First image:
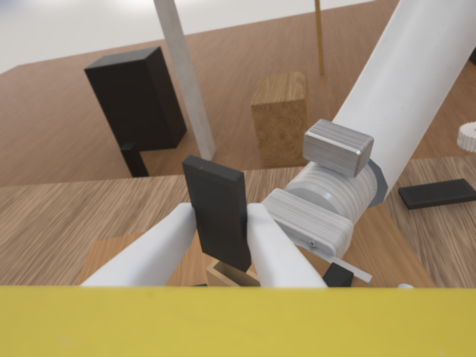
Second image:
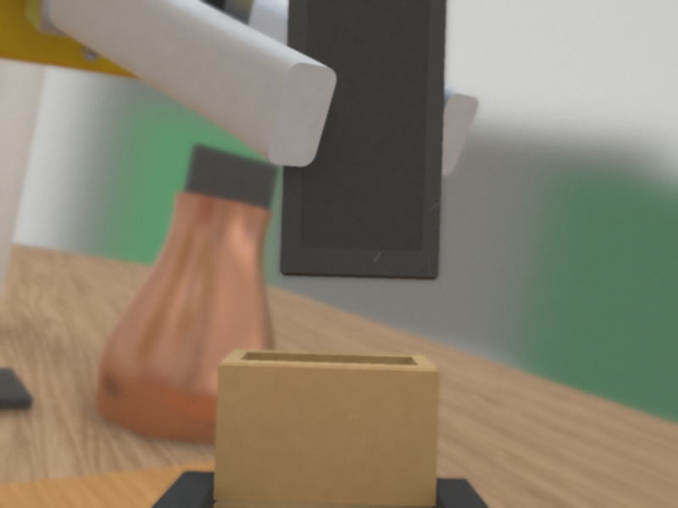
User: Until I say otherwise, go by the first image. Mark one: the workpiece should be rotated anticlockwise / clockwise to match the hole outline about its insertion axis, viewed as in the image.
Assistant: clockwise

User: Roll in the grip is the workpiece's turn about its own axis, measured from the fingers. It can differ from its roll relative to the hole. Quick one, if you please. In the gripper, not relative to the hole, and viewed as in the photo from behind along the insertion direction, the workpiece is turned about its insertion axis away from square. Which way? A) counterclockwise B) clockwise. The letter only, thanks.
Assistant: B

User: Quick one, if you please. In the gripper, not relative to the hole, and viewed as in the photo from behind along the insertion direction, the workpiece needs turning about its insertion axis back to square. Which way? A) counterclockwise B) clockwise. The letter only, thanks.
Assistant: A

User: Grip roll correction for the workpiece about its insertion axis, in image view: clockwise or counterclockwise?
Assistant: counterclockwise

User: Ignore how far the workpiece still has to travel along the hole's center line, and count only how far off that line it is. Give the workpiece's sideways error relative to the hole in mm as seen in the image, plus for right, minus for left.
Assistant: -4.5 mm

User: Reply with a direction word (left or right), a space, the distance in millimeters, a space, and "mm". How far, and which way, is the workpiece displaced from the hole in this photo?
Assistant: left 4.5 mm

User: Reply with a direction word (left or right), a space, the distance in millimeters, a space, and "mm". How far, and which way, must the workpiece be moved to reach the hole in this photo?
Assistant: right 4.5 mm

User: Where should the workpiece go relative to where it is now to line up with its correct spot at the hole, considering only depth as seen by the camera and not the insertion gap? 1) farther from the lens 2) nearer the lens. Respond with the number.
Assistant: 2

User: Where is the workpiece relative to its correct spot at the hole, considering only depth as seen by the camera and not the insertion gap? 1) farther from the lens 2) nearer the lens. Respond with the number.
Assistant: 1
